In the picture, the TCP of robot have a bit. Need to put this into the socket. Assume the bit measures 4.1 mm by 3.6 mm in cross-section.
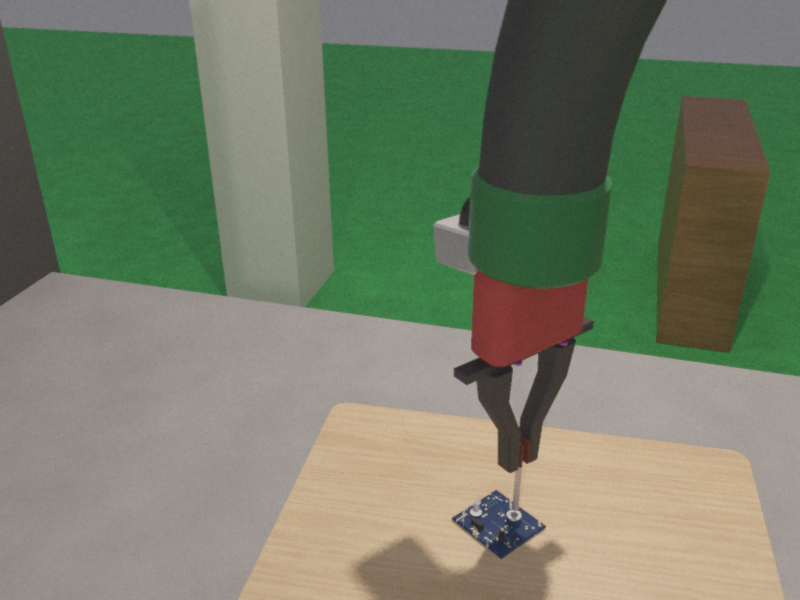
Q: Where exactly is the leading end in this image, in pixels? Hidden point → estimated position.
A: (515, 509)
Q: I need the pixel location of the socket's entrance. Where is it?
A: (514, 514)
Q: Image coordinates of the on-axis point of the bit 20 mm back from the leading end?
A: (517, 484)
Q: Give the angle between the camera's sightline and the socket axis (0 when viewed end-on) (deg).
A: 47
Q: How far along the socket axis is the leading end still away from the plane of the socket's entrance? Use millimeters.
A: 6.4 mm
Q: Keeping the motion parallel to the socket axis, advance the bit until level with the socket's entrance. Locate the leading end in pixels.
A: (514, 517)
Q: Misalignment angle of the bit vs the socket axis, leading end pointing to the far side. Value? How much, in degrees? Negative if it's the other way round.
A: 0
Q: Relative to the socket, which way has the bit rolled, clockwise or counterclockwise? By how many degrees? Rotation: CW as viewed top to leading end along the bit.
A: Hard to tell from this view: somewhere between 27° clockwise and 23° counterclockwise. A closer look or another angle would help.
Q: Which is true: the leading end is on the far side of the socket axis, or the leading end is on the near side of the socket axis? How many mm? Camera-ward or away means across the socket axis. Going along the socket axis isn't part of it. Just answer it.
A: 2.1 mm to the near side
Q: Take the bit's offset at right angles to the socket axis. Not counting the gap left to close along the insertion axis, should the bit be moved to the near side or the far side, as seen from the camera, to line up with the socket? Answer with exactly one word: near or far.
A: far
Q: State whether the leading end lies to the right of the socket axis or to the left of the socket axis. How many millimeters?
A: 0.5 mm right
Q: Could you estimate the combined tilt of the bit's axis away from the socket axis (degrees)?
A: 0
